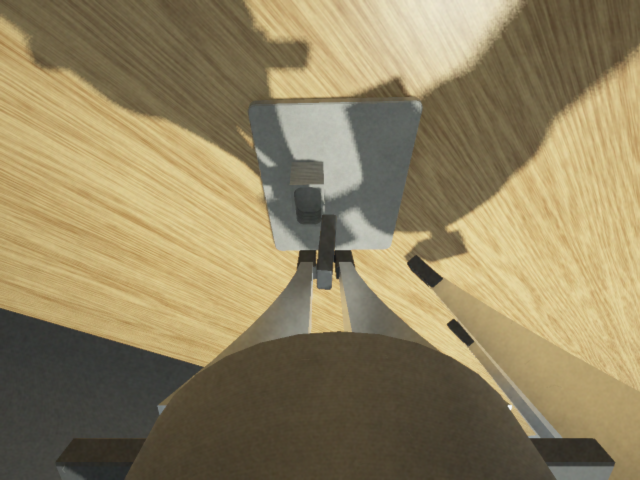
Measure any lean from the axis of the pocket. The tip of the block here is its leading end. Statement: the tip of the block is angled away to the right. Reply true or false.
true
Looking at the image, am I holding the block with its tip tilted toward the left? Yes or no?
No
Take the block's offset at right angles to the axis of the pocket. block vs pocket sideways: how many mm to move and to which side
12.4 mm, left
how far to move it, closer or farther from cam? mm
farther, 2.6 mm
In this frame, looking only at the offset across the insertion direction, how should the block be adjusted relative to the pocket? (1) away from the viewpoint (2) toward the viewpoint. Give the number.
1
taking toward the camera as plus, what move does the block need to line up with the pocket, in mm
-2.6 mm
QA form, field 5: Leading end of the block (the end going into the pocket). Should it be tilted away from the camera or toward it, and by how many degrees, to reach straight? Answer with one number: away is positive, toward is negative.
10°
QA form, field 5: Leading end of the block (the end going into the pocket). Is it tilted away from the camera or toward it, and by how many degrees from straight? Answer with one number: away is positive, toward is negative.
-10°
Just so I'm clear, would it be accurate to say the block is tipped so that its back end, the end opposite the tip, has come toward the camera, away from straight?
No
